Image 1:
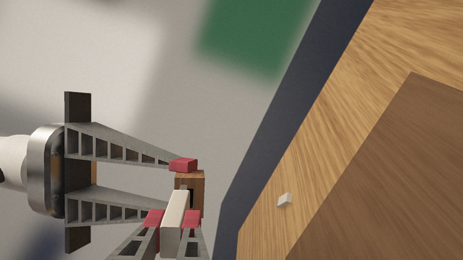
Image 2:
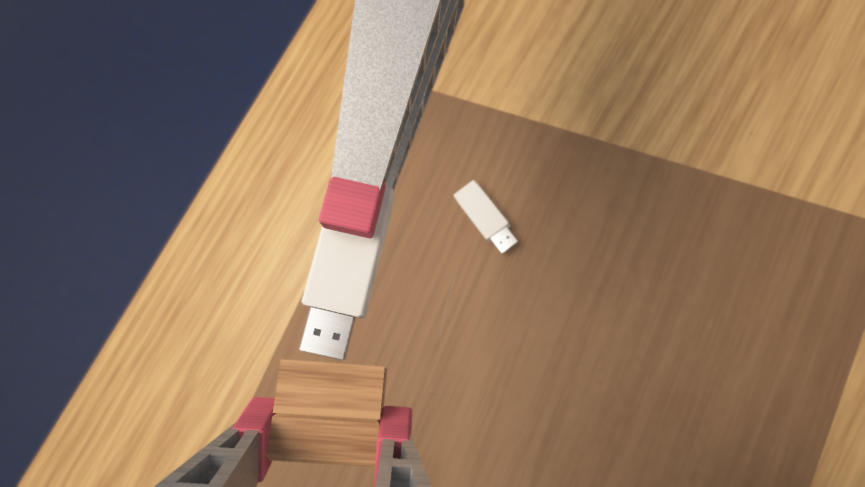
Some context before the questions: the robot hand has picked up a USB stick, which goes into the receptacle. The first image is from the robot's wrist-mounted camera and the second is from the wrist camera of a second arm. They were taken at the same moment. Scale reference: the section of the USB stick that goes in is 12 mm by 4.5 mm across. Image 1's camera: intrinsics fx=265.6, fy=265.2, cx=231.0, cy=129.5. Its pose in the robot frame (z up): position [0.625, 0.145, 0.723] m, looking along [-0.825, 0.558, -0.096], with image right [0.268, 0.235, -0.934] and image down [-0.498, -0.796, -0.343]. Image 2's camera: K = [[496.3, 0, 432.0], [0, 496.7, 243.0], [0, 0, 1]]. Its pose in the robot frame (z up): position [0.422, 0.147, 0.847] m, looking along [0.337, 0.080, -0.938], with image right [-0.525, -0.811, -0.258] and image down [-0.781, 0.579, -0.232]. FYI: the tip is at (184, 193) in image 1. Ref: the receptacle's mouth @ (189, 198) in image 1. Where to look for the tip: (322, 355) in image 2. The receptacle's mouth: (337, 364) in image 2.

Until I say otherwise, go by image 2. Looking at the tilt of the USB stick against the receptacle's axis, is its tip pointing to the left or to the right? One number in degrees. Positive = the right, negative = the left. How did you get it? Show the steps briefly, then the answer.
Tip at (322, 355)
30 mm back along its center line: (350, 249)
If it were straight, that would be at (336, 248)
The difference has a component of 14.3 px to the right
At about 3.56 px/mm, that's 14.3 / 3.56 = 4.0 mm
Its tail end leans asin(4.0 / 30) = 8° that way, so its tip points to the left
Final answer: -8
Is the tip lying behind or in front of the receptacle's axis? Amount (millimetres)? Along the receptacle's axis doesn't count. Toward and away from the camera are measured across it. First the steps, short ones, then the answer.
Image 2: tip at (322, 355), receptacle at (337, 364)
Image 1: tip at (184, 193), receptacle at (189, 198)
Let g be the gap along the axis, d the offset away from image 2's camera, and s the offset to the right in image 2
s ≈ -4.3 mm
In image 2 it looks 2.1 mm out along the axis: 1.0 g - 0.04 d = 2.1
In image 1 it looks -3.2 mm across the axis (right is positive): 0.99 d + 0.17 s = -3.2
Solving: g = 2.0 mm, d = -2.5 mm
Final answer: In front, 2.5 mm
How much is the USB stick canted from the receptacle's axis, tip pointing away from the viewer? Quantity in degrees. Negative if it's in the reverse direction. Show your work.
Tip at (322, 355)
30 mm back along its center line: (350, 249)
If it were straight, that would be at (336, 248)
The difference has a component of 3.0 px toward the viewer
At about 0.91 px/mm, that's 3.0 / 0.91 = 3.3 mm
Its tail end leans asin(3.3 / 30) = 6° that way, so its tip points away from the viewer
Final answer: 6
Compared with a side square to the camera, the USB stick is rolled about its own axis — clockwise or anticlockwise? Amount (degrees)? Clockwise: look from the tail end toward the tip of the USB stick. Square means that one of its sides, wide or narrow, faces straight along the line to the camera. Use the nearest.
Clockwise, 9 deg
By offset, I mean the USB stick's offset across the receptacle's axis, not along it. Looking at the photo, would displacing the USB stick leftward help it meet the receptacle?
No
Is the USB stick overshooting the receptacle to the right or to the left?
left
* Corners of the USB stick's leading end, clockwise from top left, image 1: (180, 184), (188, 184), (187, 202), (180, 201)
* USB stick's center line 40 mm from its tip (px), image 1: (173, 231)
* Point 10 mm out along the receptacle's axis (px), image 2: (341, 328)
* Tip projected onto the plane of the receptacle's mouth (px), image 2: (321, 363)
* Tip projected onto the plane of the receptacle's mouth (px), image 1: (184, 192)
